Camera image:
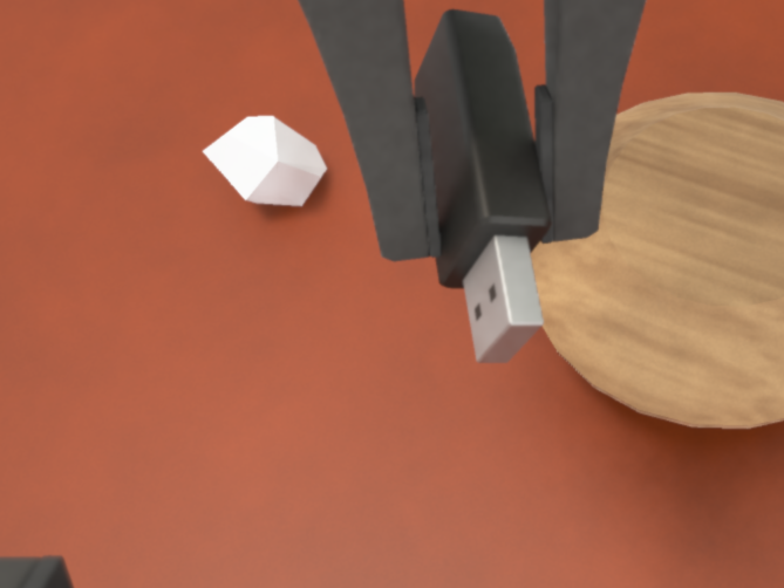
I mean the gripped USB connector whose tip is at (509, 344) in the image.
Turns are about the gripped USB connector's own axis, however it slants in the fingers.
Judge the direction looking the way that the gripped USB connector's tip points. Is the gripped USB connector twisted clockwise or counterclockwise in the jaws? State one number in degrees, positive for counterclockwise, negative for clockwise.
19
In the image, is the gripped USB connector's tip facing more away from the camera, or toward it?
toward
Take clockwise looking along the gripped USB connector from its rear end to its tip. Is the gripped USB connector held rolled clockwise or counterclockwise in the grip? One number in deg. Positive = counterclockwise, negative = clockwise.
19
